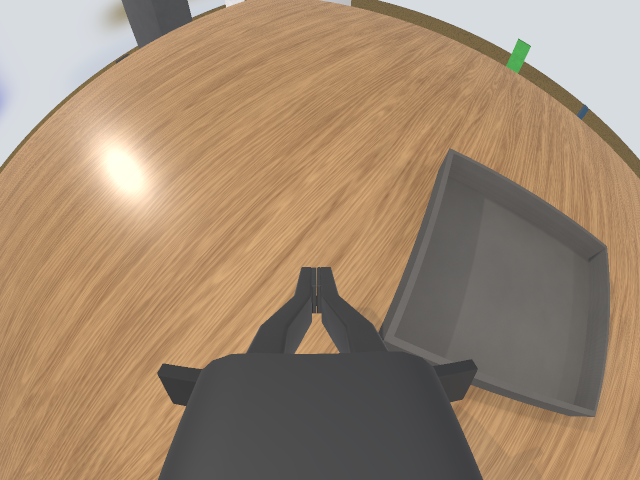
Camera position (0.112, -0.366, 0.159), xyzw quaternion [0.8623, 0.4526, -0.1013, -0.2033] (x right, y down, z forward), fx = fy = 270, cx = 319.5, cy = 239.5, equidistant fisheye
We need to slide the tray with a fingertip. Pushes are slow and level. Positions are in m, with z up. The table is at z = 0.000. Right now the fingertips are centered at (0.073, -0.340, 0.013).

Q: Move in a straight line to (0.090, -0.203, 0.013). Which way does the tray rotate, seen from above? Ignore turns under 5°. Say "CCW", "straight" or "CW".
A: CW

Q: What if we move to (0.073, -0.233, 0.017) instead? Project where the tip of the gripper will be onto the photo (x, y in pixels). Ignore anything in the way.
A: (441, 192)
